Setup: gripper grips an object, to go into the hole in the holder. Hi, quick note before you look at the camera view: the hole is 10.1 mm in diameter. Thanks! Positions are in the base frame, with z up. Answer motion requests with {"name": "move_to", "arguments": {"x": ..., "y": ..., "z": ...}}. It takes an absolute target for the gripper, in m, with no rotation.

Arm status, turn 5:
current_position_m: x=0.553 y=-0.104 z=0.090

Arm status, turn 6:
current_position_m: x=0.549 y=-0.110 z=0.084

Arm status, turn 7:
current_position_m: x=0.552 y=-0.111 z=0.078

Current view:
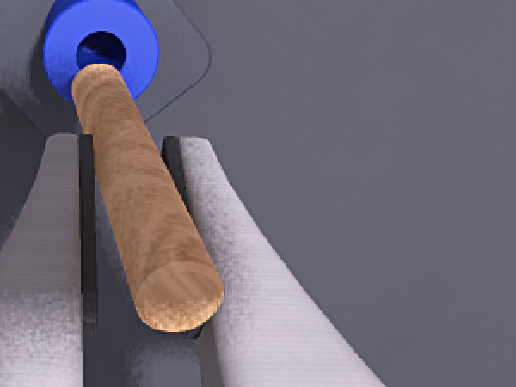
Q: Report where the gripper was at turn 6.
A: x=0.549 y=-0.110 z=0.084

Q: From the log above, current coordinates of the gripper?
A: x=0.552 y=-0.111 z=0.078
